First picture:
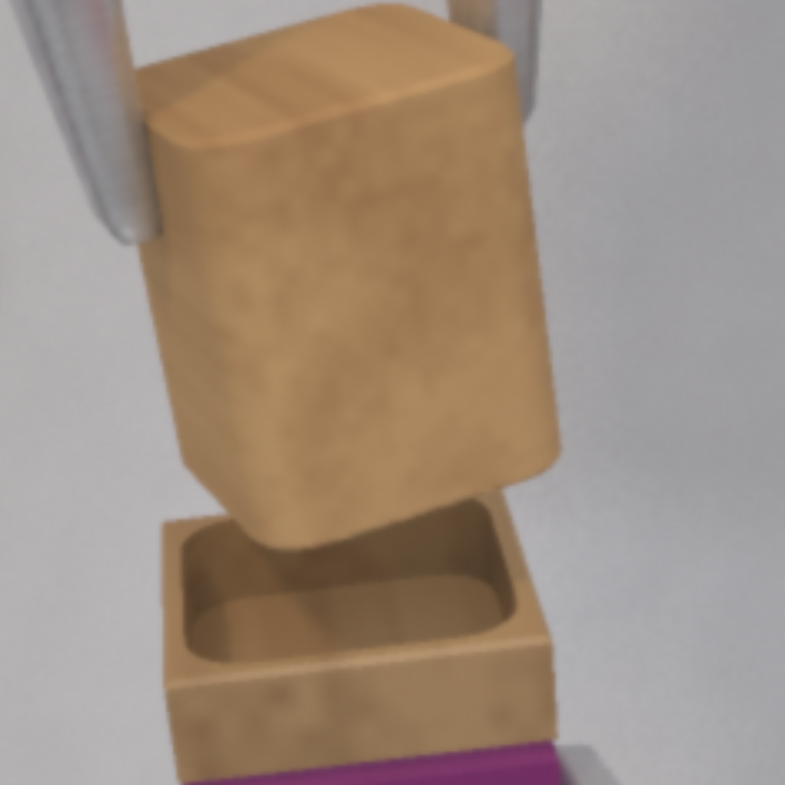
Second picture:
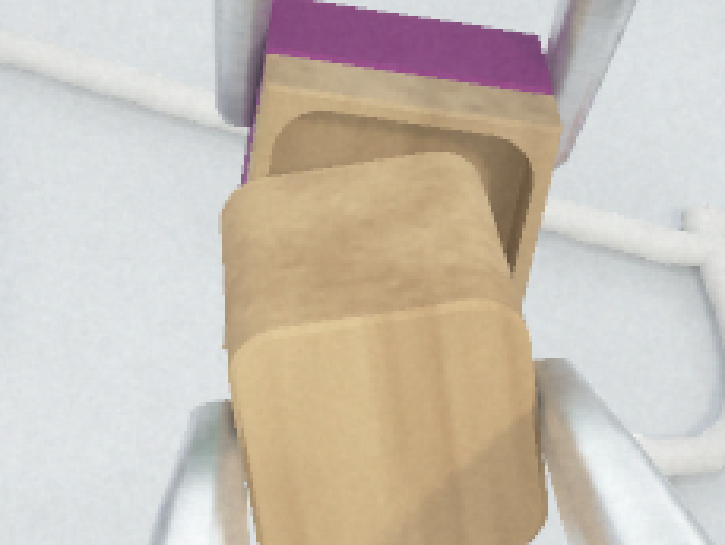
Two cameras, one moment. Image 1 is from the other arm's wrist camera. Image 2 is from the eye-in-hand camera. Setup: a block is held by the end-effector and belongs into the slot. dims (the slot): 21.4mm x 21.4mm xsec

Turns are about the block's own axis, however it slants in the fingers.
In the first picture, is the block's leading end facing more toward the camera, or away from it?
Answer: away

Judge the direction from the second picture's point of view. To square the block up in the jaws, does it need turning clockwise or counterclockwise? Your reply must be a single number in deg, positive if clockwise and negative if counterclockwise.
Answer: +1

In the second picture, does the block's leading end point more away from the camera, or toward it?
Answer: away

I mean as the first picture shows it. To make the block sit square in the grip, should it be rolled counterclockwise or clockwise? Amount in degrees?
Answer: clockwise, 1 degree

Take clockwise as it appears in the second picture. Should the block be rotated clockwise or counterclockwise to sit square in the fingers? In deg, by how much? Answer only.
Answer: clockwise, 1 degree
